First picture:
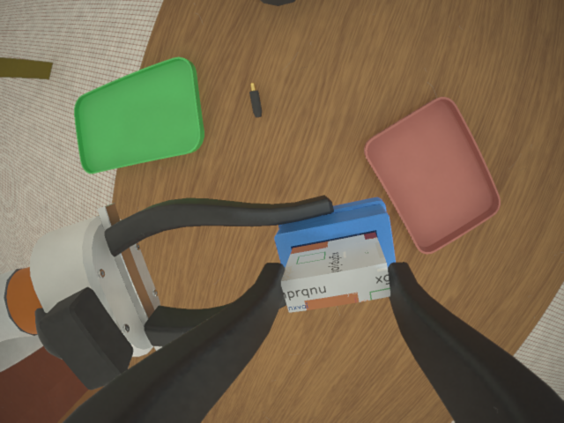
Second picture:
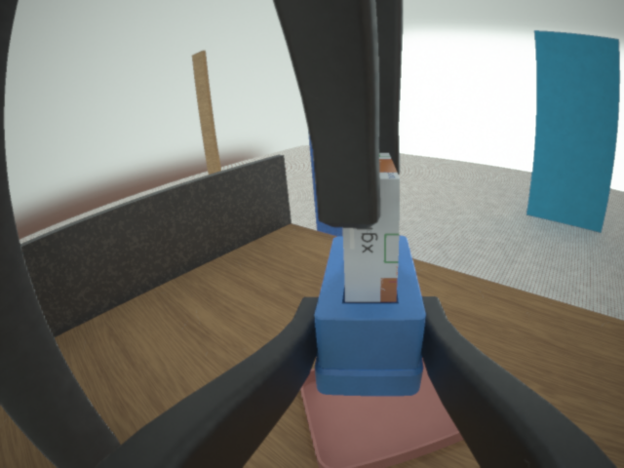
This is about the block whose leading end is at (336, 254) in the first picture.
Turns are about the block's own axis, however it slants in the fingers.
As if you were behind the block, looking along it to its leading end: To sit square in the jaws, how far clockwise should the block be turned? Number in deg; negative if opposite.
+10.9
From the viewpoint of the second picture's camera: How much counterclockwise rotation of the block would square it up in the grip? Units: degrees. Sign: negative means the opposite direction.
-10.9
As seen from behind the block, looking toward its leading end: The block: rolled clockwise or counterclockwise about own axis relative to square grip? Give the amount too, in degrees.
counterclockwise, 10.9 degrees
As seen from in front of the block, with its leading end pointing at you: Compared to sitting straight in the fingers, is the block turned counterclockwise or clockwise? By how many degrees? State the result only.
clockwise, 10.9 degrees
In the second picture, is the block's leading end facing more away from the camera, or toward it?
away
